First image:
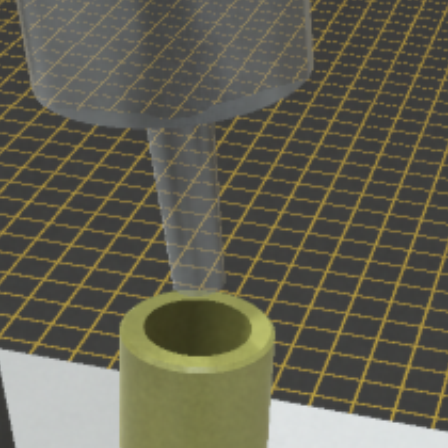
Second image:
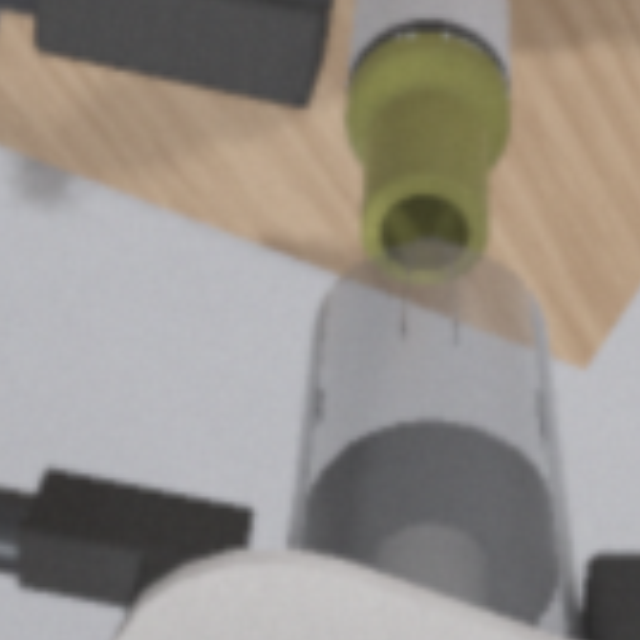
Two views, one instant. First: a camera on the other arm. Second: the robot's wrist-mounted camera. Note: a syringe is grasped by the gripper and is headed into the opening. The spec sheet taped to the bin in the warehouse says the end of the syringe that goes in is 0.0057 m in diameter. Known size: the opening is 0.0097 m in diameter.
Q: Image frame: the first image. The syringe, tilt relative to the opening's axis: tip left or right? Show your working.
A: Tip at [199, 283]
20 mm back along its center line: [173, 69]
If it were straight, that would be at [205, 69]
The difference has a component of 32.2 px left
At about 12.49 px/mm, that's 32.2 / 12.49 = 2.6 mm
Its tail end leans asin(2.6 / 20) = 7° that way, so its tip points right
Answer: right
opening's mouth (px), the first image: [197, 327]
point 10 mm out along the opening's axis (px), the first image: [200, 227]
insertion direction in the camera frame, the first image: [-0.09, 0.83, 0.55]
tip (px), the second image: [429, 256]
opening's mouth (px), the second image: [424, 233]
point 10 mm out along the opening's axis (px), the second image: [422, 287]
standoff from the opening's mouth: 4.1 mm
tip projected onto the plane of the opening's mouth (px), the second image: [430, 234]
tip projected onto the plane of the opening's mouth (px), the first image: [198, 323]

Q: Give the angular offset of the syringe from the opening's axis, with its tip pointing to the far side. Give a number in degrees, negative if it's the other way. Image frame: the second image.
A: 7

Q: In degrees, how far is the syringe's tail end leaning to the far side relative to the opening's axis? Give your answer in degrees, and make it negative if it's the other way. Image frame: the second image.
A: -7
